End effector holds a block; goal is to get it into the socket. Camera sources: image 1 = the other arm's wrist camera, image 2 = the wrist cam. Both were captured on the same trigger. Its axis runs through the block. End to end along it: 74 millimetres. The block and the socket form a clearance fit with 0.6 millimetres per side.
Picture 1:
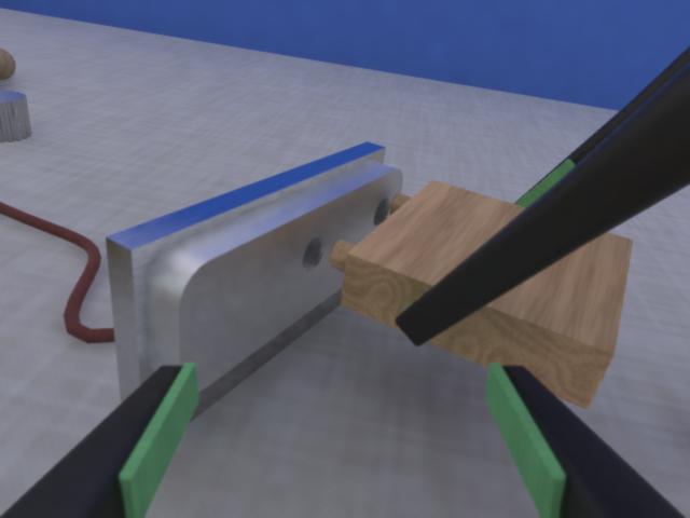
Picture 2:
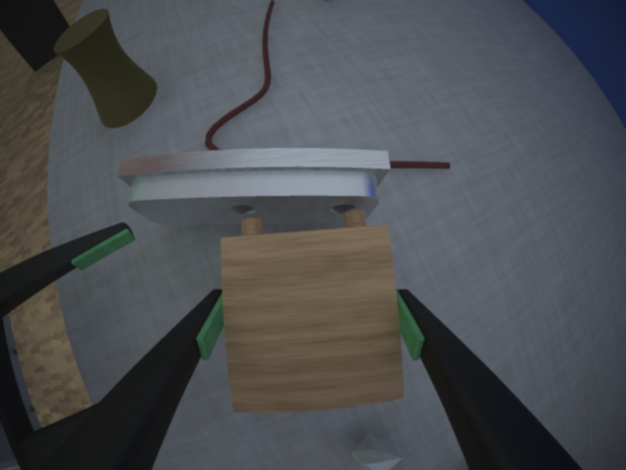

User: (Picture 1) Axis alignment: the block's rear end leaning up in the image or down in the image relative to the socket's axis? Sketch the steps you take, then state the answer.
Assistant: Leading end at x=367, y=226
50 mm back along its center line: x=524, y=281
If it were straight, that would be at x=522, y=286
The difference has a component of 5.1 px up in the image
At about 3.59 px/mm, that's 5.1 / 3.59 = 1.4 mm
Its rear end leans asin(1.4 / 50) = 2° that way, so its leading end points down in the image
Answer: Up
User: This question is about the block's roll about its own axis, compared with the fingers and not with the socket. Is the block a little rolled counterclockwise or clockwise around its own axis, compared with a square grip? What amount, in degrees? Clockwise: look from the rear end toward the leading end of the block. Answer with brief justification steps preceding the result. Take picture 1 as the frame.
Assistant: Across its leading end, its midline runs from x=365, y=237 to x=369, y=215
Square in the fingers, that would run from x=365, y=237 to x=369, y=215
So it's rolled about 0°
Answer: 0°
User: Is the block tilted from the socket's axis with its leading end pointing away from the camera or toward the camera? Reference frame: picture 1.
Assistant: Toward
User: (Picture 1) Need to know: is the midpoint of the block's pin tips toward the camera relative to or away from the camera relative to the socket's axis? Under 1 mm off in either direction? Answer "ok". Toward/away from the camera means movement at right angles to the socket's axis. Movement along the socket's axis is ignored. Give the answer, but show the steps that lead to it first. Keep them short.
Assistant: Picture 1: leading end at x=367, y=226, socket at x=351, y=231
Picture 2: leading end at x=303, y=215, socket at x=293, y=209
Let g be the gap along the axis, d the offset away from picture 1's camera, and s the offset downward in picture 1
s ≈ -3.3 mm
In picture 1 it looks 4.2 mm out along the axis: 0.91 g + 0.42 d = 4.2
In picture 2 it looks 3.9 mm across the axis (right is positive): 0.88 d - 0.47 s = 3.9
Solving: g = 3.4 mm, d = 2.7 mm
Answer: Away
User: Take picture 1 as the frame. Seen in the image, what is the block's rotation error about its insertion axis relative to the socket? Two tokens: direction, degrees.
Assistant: anticlockwise 3
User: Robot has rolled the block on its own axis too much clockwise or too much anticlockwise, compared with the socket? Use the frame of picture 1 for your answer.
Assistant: anticlockwise
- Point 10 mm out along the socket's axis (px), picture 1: x=378, y=242
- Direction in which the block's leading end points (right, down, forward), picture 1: [-0.87, -0.33, 0.37]
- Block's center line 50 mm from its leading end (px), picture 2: x=313, y=344
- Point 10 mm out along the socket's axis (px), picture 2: x=293, y=233
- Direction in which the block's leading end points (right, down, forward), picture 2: [-0.08, -0.97, 0.24]
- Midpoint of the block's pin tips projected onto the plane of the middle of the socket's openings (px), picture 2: x=302, y=207
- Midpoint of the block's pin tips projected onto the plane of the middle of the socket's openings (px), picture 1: x=358, y=222
